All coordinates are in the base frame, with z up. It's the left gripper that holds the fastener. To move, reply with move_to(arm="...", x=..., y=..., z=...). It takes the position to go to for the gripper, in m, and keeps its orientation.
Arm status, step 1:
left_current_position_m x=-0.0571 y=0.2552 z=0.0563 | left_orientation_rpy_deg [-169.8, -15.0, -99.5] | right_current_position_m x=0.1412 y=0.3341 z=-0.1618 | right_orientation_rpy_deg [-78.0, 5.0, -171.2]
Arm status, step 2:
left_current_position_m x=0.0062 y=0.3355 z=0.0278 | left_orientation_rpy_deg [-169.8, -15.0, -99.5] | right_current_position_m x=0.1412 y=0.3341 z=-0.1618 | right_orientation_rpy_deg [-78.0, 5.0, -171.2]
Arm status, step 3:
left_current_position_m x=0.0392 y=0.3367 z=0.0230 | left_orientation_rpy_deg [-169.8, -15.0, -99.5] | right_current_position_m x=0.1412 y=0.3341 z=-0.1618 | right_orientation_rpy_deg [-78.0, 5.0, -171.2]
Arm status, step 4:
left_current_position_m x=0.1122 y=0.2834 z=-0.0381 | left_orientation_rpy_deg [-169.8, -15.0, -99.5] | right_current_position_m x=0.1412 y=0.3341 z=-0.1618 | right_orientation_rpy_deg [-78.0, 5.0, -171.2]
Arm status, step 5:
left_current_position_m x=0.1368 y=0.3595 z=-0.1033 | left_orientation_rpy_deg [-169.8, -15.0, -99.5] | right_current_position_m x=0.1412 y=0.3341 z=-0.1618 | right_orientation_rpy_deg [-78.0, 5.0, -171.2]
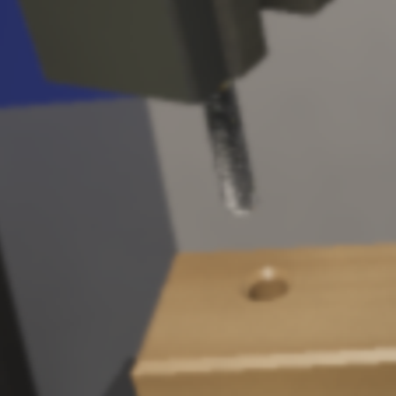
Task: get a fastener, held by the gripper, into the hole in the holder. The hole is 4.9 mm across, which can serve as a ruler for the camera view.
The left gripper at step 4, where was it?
x=0.1122 y=0.2834 z=-0.0381
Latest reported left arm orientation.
[-169.8, -15.0, -99.5]
